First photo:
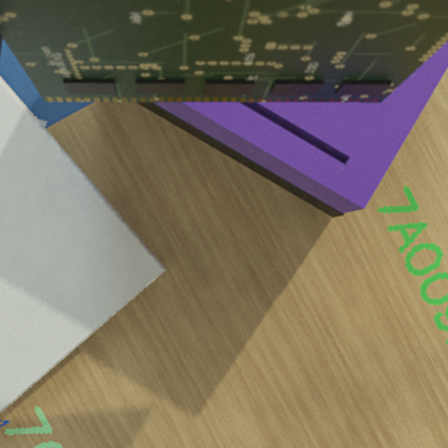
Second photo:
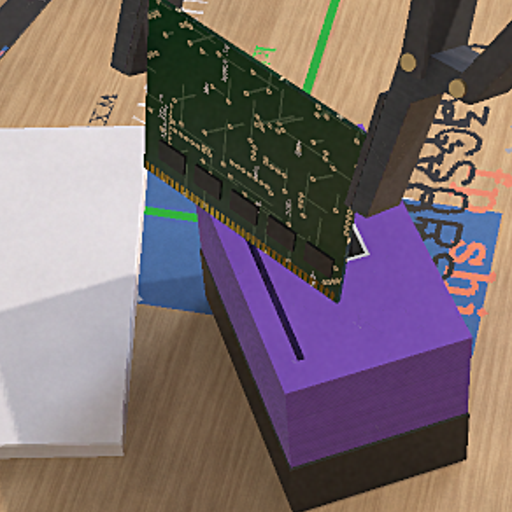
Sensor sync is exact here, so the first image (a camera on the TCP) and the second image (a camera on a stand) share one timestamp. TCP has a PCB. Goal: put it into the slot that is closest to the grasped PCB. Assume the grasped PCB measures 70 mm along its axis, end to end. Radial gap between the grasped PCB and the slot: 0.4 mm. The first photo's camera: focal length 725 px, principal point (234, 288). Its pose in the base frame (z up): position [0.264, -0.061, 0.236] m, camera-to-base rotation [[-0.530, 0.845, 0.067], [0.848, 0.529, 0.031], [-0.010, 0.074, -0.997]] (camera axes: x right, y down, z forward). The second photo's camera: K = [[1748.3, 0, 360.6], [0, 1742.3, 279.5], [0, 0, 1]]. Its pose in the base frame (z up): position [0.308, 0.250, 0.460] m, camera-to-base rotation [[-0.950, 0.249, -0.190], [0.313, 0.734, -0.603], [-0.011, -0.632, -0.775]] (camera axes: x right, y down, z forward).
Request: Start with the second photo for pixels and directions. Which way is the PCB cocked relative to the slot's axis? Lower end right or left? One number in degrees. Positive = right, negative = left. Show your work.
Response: Lower end at (239, 233)
50 mm back along its center line: (251, 114)
If it were straight, that would be at (227, 113)
The difference has a component of 23.2 px right
At about 3.68 px/mm, that's 23.2 / 3.68 = 6.3 mm
Its top leans asin(6.3 / 50) = 7° that way, so its lower end points left
So: -7

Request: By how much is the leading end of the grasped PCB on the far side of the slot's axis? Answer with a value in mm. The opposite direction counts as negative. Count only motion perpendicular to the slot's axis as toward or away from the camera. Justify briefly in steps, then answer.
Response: Lower end at (239, 233), slot at (261, 266)
Gap along the axis ≈ 22.7 mm
Pushed straight in, it lands at (244, 281)
Its miss has a component of 13.2 px towards the camera
Scale that way ≈ 2.51 px/mm
Offset = 13.2 / 2.51 = 5.3 mm
So: -5.3

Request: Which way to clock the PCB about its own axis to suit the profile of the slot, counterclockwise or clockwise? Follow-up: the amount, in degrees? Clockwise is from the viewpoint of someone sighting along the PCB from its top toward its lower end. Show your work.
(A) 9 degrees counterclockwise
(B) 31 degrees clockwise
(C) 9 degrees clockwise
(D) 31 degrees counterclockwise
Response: Across its lower end, its midline runs from (149, 169) to (334, 299)
Matched to the slot, that would run from (203, 146) to (278, 326)
So it's rolled about 31° counterclockwise
So: B
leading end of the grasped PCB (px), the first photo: (216, 98)
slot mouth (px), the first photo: (219, 85)
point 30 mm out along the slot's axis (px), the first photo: (214, 56)
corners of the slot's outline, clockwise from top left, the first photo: (94, 6), (346, 155), (342, 163), (90, 14)
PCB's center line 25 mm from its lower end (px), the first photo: (224, 63)
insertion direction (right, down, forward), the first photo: [0.01, -0.07, 1.00]
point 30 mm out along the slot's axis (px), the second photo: (255, 201)
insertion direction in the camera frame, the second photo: [0.01, 0.63, 0.78]
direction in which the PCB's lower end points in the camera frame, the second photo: [-0.12, 0.63, 0.77]
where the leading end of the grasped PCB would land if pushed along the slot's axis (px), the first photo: (219, 115)
